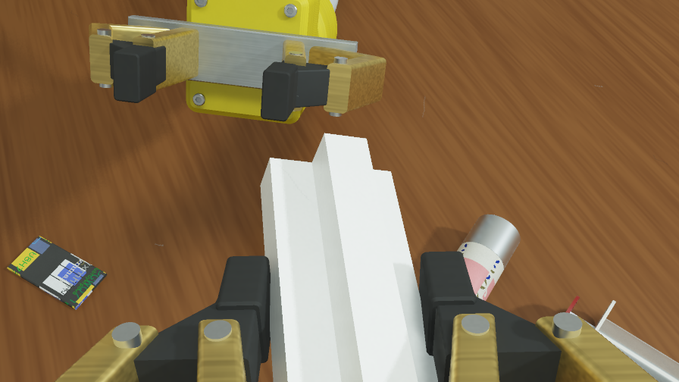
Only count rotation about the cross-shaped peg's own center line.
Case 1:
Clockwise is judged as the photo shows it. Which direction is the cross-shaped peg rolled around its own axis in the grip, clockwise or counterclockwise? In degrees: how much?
Clockwise, 19 deg
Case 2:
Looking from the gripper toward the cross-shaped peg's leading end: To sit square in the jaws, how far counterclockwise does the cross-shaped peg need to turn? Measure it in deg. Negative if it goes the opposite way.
19
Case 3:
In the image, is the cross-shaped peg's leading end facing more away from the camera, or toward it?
Away
